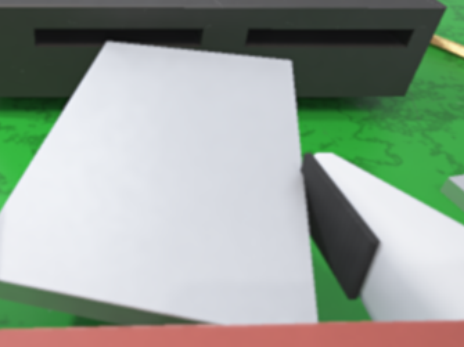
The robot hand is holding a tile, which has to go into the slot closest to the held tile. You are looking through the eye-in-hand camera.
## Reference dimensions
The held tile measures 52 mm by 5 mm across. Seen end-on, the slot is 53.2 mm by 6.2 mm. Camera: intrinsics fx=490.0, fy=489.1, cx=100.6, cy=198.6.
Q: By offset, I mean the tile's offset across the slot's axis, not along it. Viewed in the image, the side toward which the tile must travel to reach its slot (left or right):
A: Left

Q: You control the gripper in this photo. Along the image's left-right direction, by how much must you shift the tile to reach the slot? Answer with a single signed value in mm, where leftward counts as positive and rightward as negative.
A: +20.5 mm

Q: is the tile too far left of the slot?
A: no

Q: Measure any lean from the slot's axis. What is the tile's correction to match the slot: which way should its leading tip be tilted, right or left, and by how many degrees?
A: Left, 14 degrees

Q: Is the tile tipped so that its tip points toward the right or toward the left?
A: Its tip points toward the right.

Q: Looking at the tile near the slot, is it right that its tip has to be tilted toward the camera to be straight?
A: Yes
